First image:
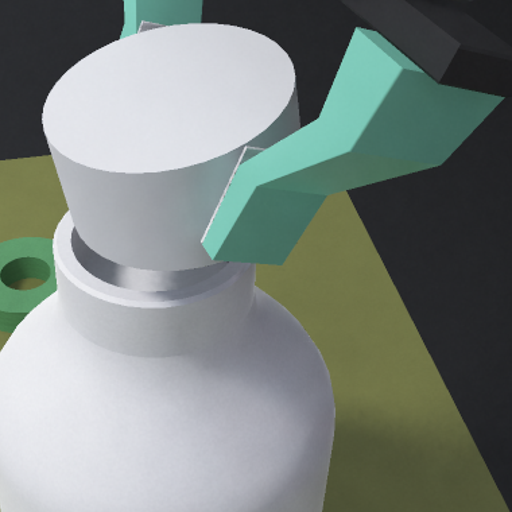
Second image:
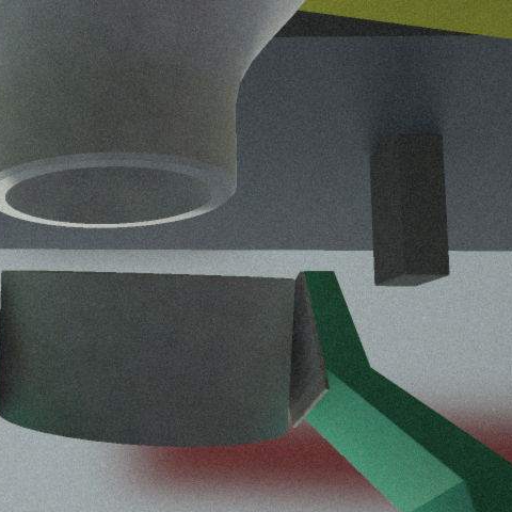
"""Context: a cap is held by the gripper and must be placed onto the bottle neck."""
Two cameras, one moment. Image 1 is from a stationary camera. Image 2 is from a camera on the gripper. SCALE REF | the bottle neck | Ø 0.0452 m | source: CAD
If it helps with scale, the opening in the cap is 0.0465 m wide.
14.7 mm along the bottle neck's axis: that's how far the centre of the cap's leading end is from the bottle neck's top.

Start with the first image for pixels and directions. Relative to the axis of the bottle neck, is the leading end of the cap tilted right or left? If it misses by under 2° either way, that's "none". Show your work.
Leading end at [186, 189]
20 mm back along its center line: [169, 110]
If it were straight, that would be at [186, 106]
The difference has a component of 16.9 px left
At about 5.15 px/mm, that's 16.9 / 5.15 = 3.3 mm
Its tail end leans asin(3.3 / 20) = 9° that way, so its leading end points right
Final answer: Right

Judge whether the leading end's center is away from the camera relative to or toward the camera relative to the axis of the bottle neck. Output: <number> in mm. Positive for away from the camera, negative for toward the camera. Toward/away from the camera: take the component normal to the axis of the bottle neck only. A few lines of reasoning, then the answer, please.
The first image: leading end at [186, 189], bottle neck at [154, 235]
The second image: leading end at [143, 274], bottle neck at [107, 199]
Let g be the gap along the axis, d the offset away from the first image's camera, and s the offset to the right in the first image
s ≈ 6.9 mm
In the first image it looks 9.3 mm out along the axis: 0.78 g + 0.62 d - 0.01 s = 9.3
In the second image it looks 12.9 mm out along the axis: 0.96 g - 0.13 d - 0.24 s = 12.9
Solving: g = 14.7 mm, d = -3.4 mm
Final answer: -3.4

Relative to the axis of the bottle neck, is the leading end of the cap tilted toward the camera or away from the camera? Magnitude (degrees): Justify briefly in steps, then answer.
Leading end at [186, 189]
20 mm back along its center line: [169, 110]
If it were straight, that would be at [186, 106]
The difference has a component of 2.5 px toward the camera
At about 2.73 px/mm, that's 2.5 / 2.73 = 0.9 mm
Its tail end leans asin(0.9 / 20) = 3° that way, so its leading end points away from the camera
Final answer: Away, 3°
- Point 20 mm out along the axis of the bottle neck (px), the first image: [152, 160]
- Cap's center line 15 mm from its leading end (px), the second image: [140, 361]
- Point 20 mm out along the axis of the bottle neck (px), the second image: [107, 308]
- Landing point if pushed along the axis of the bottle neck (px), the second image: [143, 191]
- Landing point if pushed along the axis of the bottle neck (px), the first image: [186, 244]

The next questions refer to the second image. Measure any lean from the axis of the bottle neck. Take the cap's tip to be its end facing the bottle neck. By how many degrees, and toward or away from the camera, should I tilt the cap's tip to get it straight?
10 degrees, away from the camera.

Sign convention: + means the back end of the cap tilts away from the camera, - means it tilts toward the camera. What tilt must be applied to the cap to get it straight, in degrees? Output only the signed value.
-10
